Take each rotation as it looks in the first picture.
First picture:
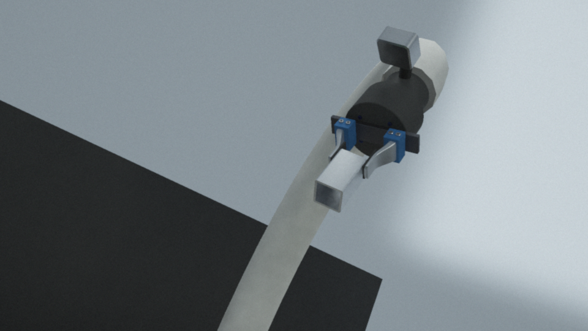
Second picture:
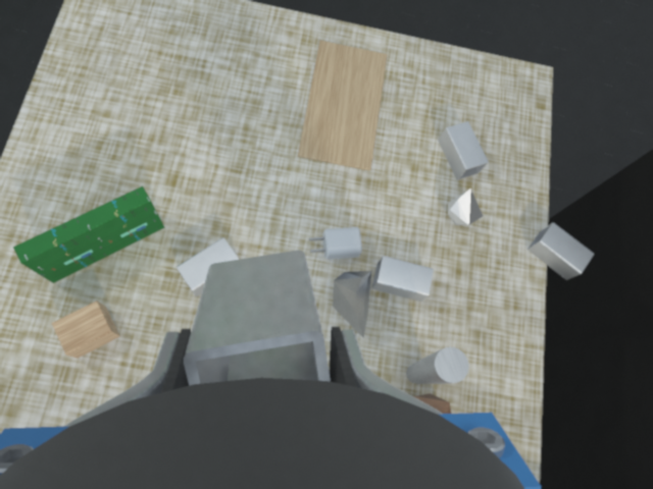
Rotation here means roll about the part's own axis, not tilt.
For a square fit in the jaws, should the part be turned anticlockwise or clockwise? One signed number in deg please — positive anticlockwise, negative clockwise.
10
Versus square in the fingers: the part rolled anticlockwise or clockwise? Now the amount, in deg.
10 degrees clockwise
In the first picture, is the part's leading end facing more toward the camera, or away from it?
Toward
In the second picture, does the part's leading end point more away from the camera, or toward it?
Away
